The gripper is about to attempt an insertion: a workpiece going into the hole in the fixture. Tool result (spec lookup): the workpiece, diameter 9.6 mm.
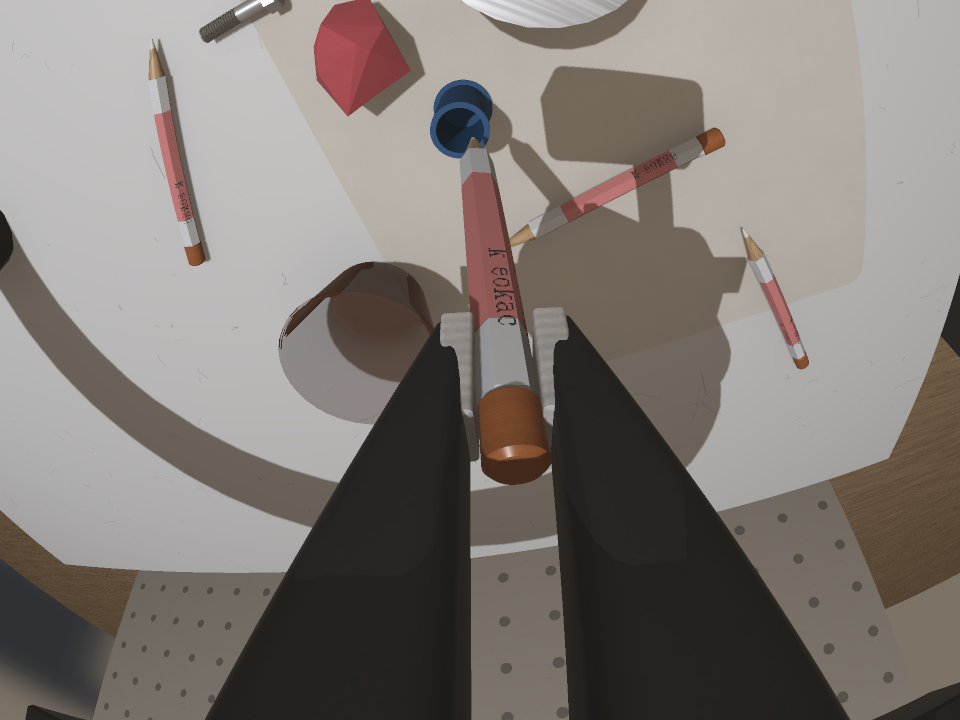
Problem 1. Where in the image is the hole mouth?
(459, 130)

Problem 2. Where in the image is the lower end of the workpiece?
(473, 138)

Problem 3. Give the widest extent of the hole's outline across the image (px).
48

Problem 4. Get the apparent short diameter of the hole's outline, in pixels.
45

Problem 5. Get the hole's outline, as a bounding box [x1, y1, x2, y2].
[436, 107, 483, 152]

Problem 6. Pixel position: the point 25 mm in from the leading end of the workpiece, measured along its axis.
(477, 170)

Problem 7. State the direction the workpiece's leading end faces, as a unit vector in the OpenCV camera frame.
[-0.06, -0.72, 0.69]

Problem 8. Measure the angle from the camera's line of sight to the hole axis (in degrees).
14

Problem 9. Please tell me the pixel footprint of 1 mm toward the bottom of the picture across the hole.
2.8

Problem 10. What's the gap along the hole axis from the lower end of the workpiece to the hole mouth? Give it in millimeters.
Can't tell exactly from nearly end-on: about 2 to 21 mm. A look from the side would settle it.

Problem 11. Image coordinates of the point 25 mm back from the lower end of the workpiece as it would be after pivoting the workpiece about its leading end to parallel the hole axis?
(472, 160)

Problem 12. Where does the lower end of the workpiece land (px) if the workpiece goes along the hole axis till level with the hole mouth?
(473, 128)

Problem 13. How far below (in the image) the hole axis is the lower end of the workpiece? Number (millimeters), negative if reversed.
-0.9

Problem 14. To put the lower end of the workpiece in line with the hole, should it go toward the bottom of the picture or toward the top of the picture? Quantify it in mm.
0.9 mm down

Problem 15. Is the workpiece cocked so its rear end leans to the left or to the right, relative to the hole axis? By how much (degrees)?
3 degrees right

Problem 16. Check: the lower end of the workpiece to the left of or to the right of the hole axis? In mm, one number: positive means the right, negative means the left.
4.6

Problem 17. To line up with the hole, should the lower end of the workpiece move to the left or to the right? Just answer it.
Left

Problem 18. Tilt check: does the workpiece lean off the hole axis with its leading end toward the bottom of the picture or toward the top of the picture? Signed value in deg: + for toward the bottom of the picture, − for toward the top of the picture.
-6

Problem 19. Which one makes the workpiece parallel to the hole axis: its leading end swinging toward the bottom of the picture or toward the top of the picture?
Down
